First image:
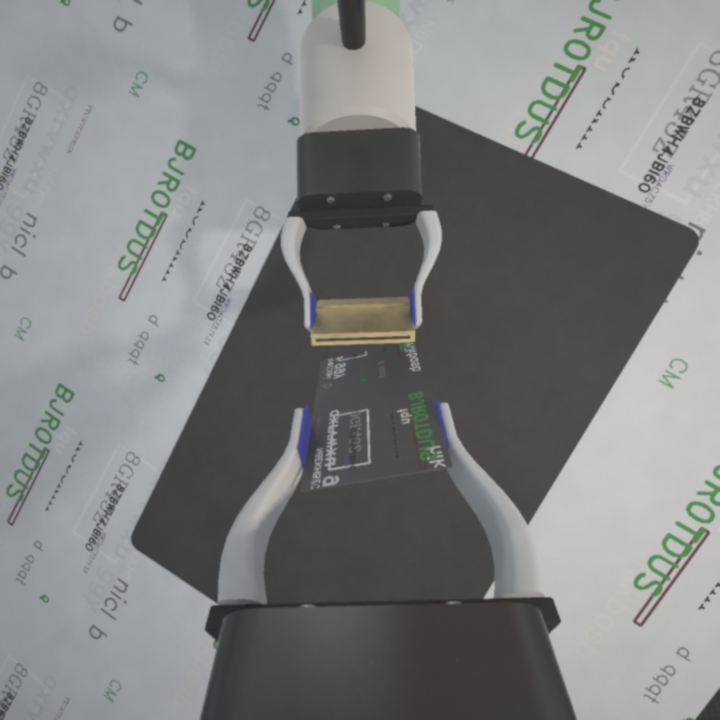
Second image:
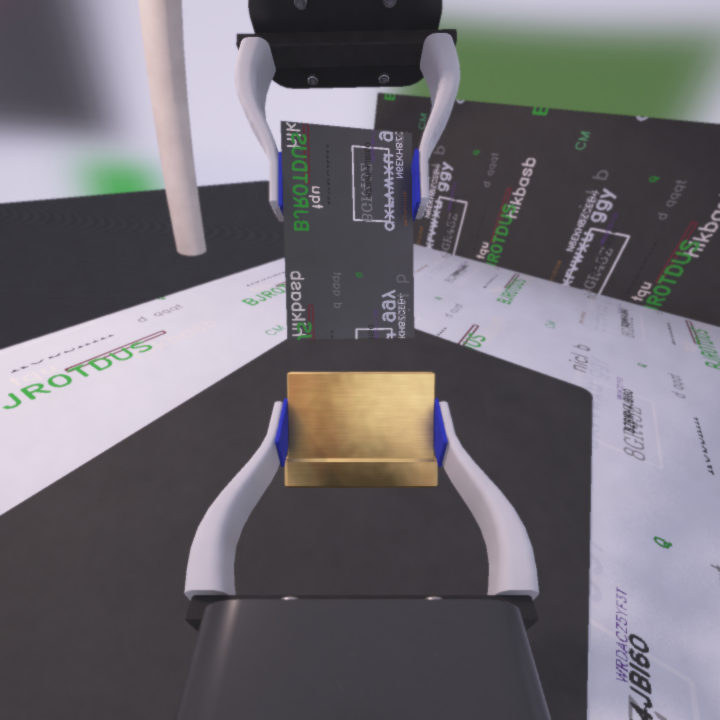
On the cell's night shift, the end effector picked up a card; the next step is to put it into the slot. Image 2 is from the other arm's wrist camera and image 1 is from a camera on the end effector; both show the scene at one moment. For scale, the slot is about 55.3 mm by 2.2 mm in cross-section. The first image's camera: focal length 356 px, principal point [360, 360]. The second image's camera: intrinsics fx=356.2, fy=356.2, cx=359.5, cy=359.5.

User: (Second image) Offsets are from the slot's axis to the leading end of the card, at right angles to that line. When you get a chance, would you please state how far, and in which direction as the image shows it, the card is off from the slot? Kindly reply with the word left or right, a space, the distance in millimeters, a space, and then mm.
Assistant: left 3.5 mm
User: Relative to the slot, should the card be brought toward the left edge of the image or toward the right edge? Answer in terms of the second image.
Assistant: It should be brought toward the right edge.
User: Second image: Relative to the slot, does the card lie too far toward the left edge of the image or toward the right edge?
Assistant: It lies too far toward the left edge.
